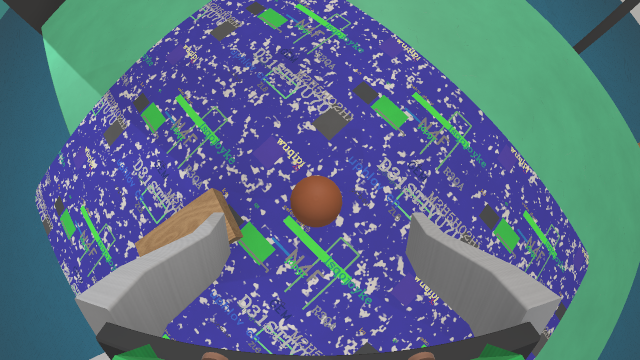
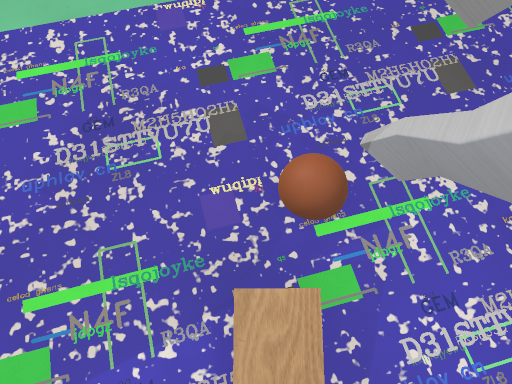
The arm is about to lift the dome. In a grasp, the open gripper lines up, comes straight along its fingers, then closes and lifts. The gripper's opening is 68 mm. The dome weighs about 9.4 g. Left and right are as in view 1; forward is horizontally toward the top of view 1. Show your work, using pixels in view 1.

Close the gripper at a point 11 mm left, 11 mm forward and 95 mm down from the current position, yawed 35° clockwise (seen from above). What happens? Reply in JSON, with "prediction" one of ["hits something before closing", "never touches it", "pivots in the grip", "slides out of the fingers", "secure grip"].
Open fingertips: (264, 191) and (342, 246)
Their height above the table: 10 mm
Way in: clear.
The fingers overlap it by 3 mm from their tips.
They meet a corner or a slope.
That's too steep for friction to hold.
Answer: {"prediction": "slides out of the fingers"}
